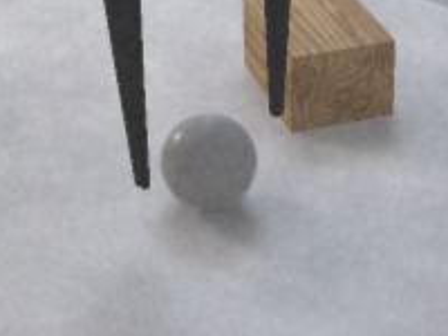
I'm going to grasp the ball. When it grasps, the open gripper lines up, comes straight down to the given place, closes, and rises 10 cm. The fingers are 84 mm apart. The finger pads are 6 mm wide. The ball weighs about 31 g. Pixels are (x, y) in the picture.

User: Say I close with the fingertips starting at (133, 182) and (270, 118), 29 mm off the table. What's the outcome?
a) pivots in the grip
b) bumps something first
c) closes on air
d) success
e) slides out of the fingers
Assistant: d
